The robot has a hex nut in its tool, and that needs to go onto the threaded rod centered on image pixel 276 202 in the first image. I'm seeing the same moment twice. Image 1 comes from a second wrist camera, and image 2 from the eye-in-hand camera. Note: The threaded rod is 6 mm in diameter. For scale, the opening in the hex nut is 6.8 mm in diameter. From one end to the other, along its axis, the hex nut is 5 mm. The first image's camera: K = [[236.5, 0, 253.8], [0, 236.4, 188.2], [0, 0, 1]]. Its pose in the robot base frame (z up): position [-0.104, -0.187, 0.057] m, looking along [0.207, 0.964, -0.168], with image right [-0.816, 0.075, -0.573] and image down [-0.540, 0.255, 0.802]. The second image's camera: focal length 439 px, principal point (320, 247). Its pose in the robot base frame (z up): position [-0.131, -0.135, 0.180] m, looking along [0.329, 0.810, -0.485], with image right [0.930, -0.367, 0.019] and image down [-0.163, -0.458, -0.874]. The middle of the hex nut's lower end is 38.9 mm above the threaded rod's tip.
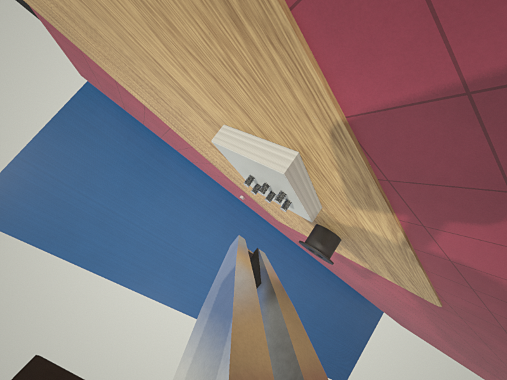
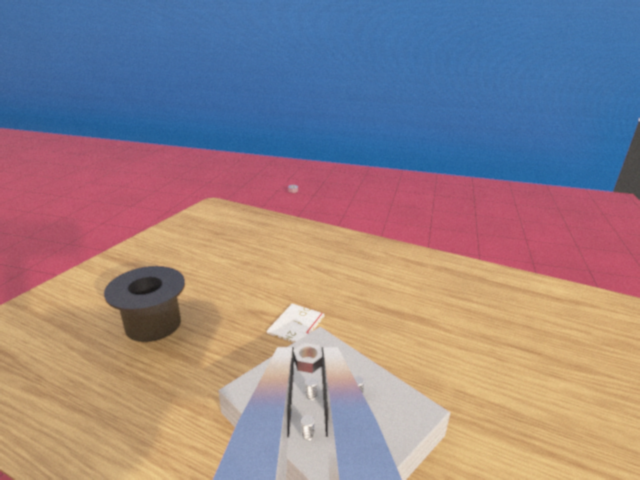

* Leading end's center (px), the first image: (248, 249)
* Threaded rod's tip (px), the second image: (307, 420)
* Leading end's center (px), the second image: (308, 363)
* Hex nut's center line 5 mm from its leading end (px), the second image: (308, 353)
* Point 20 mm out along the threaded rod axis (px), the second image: (308, 386)
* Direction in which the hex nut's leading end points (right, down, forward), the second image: [-0.02, 0.88, 0.47]
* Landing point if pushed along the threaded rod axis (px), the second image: (307, 434)
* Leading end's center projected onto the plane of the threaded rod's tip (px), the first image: (279, 202)
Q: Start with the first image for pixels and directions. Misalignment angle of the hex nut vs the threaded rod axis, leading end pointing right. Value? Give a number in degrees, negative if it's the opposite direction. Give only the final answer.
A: 1
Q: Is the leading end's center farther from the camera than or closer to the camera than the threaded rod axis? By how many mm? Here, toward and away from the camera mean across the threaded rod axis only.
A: Closer, 7 mm
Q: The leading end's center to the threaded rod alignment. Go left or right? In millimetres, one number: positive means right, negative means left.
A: -2
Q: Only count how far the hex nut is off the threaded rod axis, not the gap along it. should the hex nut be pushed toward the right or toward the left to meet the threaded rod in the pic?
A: toward the left
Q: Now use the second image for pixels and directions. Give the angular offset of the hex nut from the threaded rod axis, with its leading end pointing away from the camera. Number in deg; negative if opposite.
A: -1
